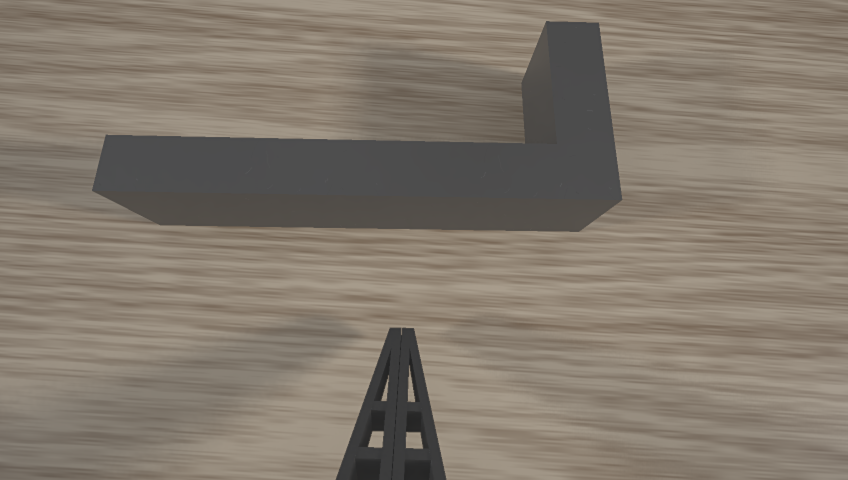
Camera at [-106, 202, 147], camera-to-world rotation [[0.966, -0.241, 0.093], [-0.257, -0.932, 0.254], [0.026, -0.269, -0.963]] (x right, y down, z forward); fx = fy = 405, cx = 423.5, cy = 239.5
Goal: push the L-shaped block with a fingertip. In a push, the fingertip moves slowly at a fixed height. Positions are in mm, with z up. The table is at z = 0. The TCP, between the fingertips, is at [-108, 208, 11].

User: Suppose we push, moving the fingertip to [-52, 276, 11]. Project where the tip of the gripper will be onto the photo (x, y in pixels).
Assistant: [502, 121]

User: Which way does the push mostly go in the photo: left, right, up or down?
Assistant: up

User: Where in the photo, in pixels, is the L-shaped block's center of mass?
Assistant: [415, 169]

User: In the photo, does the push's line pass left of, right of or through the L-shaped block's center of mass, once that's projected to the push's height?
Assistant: Right of it

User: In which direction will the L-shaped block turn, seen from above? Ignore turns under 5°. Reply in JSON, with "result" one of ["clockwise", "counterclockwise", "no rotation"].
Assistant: {"result": "counterclockwise"}
